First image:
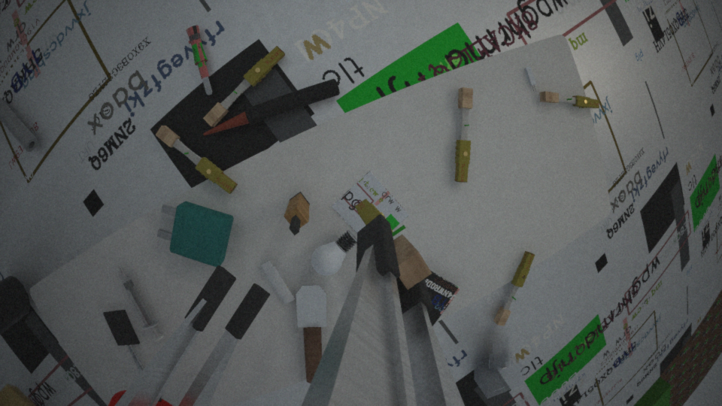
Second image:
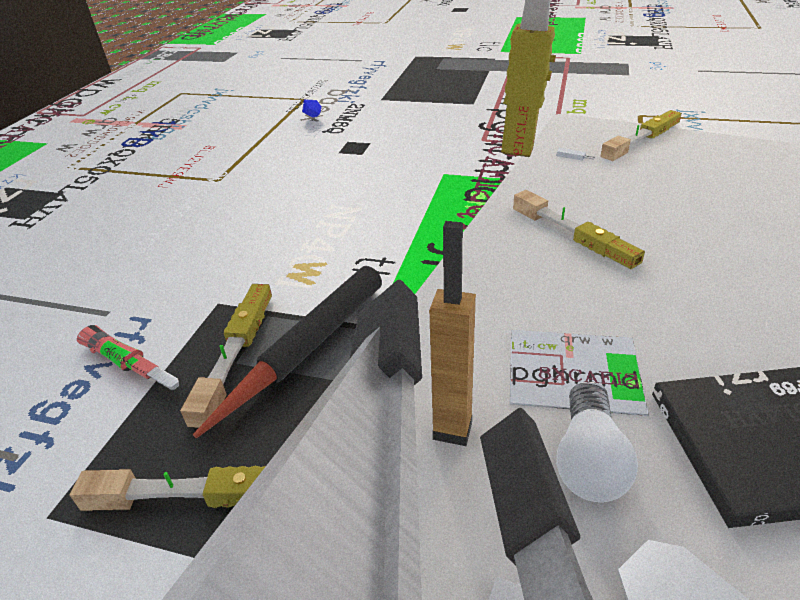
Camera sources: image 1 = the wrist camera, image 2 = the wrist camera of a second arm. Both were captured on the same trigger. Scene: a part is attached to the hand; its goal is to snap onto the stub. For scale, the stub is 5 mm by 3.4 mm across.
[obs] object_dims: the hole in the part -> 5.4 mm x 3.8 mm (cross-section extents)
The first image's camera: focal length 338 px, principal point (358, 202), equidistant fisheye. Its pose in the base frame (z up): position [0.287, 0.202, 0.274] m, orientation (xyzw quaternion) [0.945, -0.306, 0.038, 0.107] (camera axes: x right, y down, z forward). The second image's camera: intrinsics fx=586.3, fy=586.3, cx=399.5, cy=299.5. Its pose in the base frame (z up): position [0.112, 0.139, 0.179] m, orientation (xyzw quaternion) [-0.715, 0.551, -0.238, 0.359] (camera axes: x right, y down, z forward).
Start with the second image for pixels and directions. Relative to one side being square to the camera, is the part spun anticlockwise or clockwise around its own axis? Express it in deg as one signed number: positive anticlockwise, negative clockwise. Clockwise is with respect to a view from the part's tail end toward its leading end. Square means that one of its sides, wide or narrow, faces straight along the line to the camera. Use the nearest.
-6

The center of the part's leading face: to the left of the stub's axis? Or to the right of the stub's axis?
right

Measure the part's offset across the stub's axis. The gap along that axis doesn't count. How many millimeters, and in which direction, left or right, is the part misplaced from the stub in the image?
18.0 mm, right

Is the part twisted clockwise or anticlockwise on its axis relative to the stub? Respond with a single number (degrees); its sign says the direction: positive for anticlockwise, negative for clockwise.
-2

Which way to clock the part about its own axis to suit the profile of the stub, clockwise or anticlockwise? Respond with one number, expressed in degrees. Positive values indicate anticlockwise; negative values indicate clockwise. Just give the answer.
2

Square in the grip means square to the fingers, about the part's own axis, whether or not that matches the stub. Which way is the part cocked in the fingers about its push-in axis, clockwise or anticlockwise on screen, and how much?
clockwise, 10°

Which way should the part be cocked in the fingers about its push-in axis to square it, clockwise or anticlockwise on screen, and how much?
anticlockwise, 10°

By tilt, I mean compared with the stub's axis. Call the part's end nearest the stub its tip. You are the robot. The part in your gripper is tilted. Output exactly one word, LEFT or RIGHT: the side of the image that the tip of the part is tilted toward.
LEFT

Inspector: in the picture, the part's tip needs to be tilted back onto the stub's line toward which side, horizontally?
Right

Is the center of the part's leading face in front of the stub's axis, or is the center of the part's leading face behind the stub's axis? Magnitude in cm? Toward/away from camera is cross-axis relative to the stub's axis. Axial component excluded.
3.64 cm behind
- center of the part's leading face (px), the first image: (364, 209)
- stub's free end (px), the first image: (294, 230)
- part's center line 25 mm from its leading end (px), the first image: (374, 221)
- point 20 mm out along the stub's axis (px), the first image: (292, 240)
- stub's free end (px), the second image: (452, 224)
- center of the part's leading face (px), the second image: (517, 150)
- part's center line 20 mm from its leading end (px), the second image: (525, 87)
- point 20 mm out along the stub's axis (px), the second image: (453, 158)
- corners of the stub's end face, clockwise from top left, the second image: (445, 220), (462, 222), (460, 228), (442, 226)
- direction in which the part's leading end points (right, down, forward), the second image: [0.00, 0.77, 0.64]
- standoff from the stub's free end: 0.52 cm
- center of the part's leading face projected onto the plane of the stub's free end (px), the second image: (516, 165)
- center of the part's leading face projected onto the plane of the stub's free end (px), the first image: (363, 207)

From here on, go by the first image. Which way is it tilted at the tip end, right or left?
left

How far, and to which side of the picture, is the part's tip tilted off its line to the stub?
2° to the left
